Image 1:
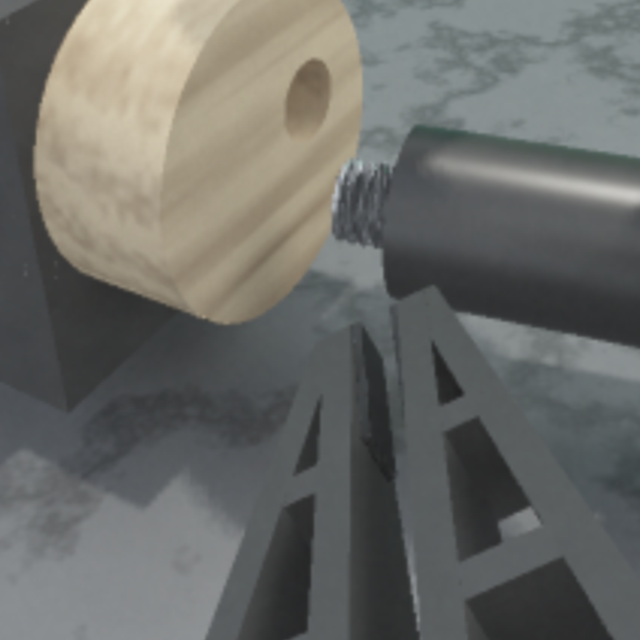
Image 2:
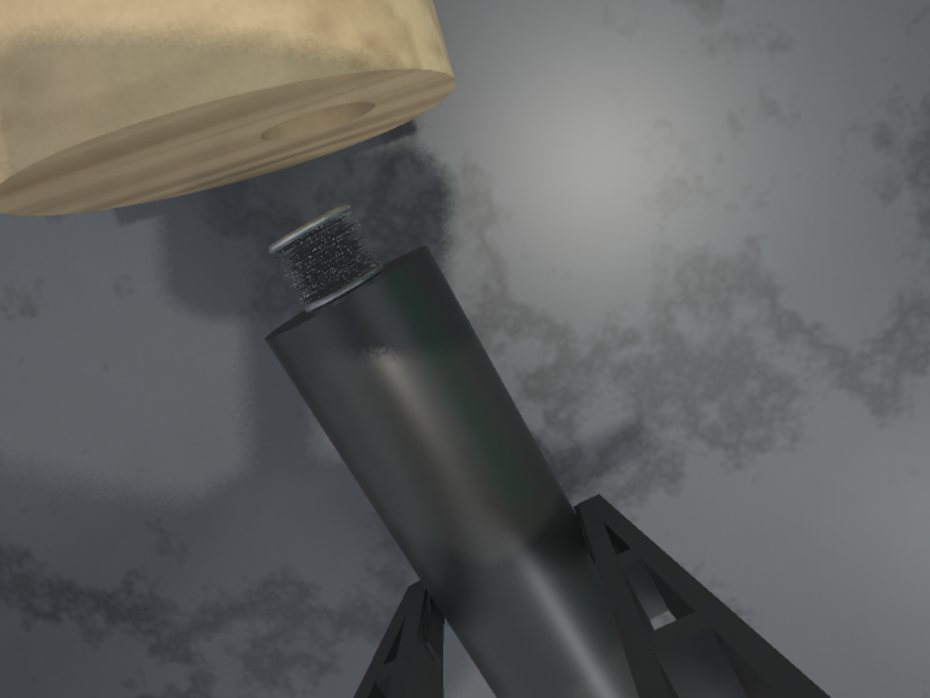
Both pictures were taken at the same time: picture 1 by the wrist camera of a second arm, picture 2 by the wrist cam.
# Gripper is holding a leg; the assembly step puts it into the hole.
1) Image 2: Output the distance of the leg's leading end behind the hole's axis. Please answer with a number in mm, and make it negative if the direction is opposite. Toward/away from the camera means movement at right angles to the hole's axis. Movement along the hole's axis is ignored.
14.8

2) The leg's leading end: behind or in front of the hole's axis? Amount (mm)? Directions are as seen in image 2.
Behind, 14.8 mm

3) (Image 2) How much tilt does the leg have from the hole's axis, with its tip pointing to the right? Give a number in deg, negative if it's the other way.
-12

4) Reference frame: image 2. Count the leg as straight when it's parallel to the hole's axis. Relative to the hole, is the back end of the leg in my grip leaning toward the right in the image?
Yes
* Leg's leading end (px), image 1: (343, 199)
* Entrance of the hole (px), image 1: (308, 100)
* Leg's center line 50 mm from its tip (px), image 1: (618, 247)
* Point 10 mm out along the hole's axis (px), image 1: (352, 111)
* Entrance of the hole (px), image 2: (318, 121)
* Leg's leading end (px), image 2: (307, 225)
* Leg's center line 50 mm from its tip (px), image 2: (453, 468)
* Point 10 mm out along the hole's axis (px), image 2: (341, 191)
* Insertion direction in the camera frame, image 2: [-0.29, -0.93, -0.21]
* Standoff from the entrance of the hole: 12.7 mm
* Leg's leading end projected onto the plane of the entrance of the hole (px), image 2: (281, 149)
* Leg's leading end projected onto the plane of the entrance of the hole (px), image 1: (287, 183)

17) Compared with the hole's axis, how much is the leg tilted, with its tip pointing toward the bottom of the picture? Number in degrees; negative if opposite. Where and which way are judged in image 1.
5
